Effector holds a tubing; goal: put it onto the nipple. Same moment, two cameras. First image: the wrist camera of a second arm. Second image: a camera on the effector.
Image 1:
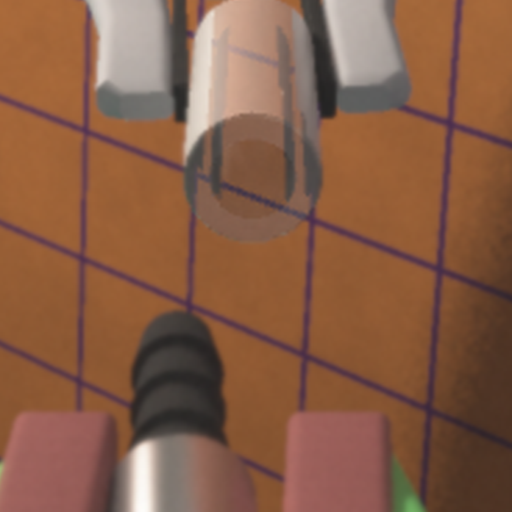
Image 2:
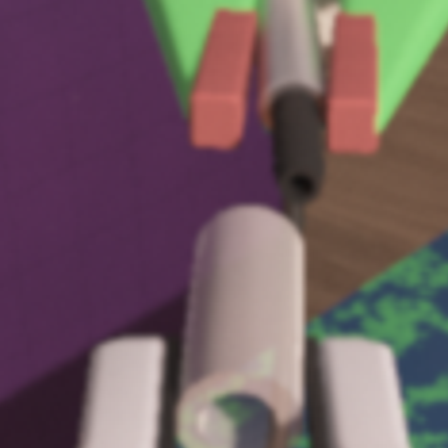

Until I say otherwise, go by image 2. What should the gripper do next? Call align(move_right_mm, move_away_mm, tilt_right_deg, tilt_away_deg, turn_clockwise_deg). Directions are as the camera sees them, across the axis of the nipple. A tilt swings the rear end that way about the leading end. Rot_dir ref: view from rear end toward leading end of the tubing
align(6.4, 3.9, 3, 0, 0)

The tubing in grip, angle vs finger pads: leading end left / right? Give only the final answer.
right
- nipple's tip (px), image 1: (176, 342)
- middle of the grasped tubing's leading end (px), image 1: (253, 179)
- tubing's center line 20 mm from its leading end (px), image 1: (253, 93)
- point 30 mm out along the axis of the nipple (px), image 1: (173, 180)
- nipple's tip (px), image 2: (300, 186)
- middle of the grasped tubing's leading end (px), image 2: (249, 252)
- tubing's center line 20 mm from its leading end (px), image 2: (243, 355)
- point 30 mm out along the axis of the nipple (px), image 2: (312, 318)
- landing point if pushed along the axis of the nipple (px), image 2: (247, 161)
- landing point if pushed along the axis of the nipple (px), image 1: (265, 297)
